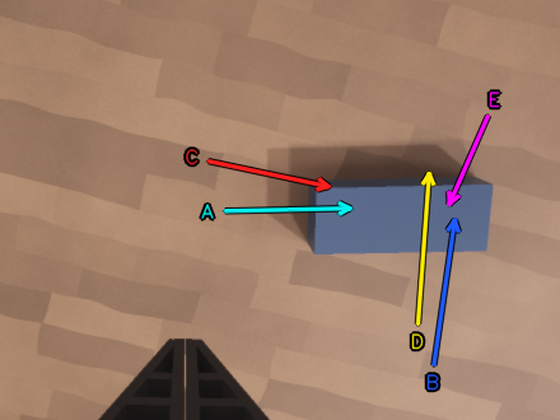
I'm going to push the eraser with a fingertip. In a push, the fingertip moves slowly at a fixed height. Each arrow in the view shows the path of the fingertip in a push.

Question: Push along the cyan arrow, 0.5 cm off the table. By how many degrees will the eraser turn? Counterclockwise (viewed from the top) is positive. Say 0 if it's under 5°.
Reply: 0
